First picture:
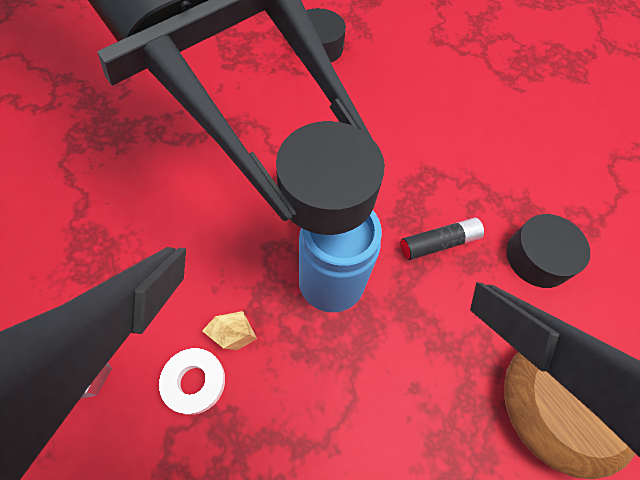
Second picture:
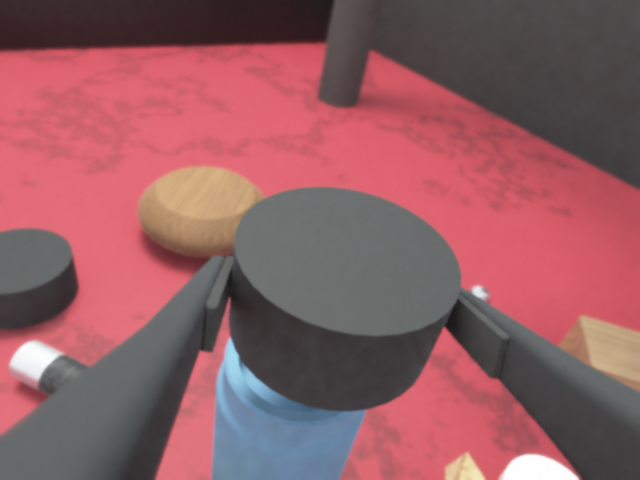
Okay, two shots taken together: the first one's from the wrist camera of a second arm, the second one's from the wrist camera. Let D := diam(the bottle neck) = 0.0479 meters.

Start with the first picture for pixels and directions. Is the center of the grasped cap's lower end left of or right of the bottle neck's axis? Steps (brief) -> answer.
Lower end at (327, 191), bottle neck at (342, 228)
Gap along the axis ≈ 30.1 mm
Pushed straight on, it lands at (324, 219)
Its miss has a component of 19.3 px left
Scale that way ≈ 1.66 px/mm
Offset = 19.3 / 1.66 = 11.6 mm
Answer: left
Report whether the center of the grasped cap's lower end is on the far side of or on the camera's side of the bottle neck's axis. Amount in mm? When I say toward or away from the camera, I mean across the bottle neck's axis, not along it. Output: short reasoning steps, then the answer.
The first picture: lower end at (327, 191), bottle neck at (342, 228)
The second picture: lower end at (330, 322), bottle neck at (299, 356)
Let g be the gap along the axis, d the offset away from the first picture's camera, and s the offset to the right in the first picture
s ≈ -11.6 mm
In the first picture it looks 18.0 mm out along the axis: 0.48 g + 0.87 d + 0.04 s = 18.0
In the second picture it looks 10.4 mm out along the axis: 0.63 g - 0.59 d + 0.51 s = 10.4
Solving: g = 30.2 mm, d = 4.6 mm
Answer: far side, 4.6 mm
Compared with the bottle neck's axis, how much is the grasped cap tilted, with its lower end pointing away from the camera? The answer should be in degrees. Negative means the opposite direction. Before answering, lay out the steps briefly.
Lower end at (327, 191)
20 mm back along its center line: (329, 169)
If it were straight, that would be at (329, 169)
The difference has a component of 0.0 px away from the camera
At about 1.63 px/mm, that's 0.0 / 1.63 = 0.0 mm
Its top leans asin(0.0 / 20) = 0° that way
Answer: 0
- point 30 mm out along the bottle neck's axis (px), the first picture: (347, 201)
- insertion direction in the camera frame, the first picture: [-0.05, 0.45, 0.89]
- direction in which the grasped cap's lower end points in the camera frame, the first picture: [-0.05, 0.45, 0.89]
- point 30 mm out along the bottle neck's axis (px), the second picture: (314, 290)
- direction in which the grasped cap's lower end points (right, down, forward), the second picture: [-0.17, 0.78, 0.60]
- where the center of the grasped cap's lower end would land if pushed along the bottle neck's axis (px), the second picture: (312, 389)
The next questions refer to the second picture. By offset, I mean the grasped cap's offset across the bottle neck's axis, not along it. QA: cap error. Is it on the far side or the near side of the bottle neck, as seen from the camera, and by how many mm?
Near side, 10.8 mm
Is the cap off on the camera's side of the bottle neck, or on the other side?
the camera's side
